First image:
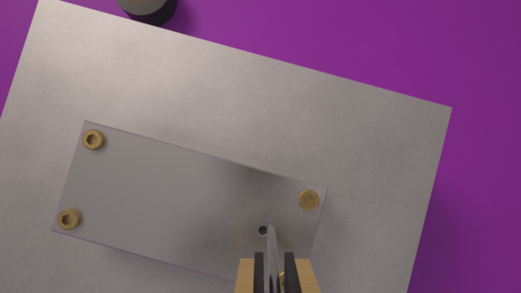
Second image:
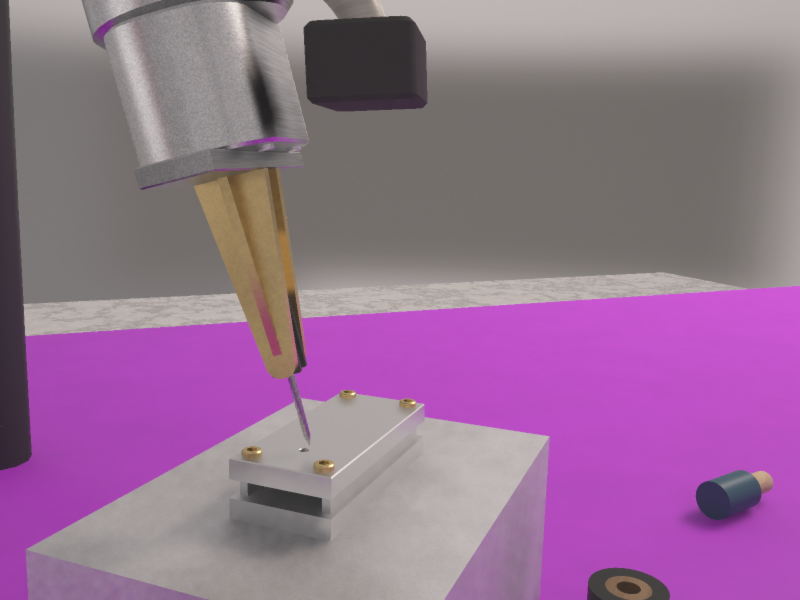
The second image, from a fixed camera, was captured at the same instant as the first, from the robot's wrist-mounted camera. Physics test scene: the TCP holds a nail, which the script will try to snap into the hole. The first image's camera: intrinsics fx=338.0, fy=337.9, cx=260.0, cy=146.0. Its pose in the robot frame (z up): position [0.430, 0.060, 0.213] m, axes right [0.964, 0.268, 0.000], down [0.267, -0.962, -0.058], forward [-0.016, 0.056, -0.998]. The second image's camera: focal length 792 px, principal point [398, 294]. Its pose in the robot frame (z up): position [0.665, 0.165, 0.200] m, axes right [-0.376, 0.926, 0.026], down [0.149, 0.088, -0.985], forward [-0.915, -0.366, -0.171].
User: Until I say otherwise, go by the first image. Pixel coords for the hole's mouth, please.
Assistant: [263, 230]
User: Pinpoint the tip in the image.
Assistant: [270, 224]
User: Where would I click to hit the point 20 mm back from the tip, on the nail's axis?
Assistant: [272, 257]
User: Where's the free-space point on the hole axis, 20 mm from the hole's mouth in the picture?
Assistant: [263, 244]
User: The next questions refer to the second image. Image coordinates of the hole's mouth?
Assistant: [304, 450]
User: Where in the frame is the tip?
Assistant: [309, 445]
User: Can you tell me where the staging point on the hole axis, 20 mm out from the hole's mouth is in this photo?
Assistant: [304, 394]
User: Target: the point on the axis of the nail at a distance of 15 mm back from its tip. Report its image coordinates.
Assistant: [298, 403]
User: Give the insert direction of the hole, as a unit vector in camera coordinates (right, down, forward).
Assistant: [-0.03, 0.98, 0.17]
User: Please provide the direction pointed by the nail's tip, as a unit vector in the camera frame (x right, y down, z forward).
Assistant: [0.24, 0.96, 0.14]
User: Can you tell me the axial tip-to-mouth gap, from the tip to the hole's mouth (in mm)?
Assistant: 3
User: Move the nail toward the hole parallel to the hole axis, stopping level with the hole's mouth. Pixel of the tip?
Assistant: [309, 453]
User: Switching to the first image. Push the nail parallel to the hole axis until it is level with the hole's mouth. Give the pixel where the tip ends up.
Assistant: [270, 222]
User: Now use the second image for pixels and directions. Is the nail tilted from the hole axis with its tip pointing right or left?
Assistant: Right
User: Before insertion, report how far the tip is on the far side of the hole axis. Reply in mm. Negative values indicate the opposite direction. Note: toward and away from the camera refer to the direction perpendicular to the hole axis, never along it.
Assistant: -3
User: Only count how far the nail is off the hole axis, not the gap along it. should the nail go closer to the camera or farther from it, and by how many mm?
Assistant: farther from the camera, 3 mm
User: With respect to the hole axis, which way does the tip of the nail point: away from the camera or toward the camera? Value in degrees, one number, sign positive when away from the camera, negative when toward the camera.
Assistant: -4
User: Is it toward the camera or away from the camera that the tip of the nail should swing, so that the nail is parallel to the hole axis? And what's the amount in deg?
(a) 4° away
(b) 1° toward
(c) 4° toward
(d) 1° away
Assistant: a
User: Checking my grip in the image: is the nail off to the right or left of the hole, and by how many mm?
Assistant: Right, 2 mm
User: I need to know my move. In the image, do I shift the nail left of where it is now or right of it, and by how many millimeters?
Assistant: Left of it, 2 mm
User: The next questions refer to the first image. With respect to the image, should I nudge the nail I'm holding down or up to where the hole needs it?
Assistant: down
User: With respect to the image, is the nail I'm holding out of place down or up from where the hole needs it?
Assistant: up
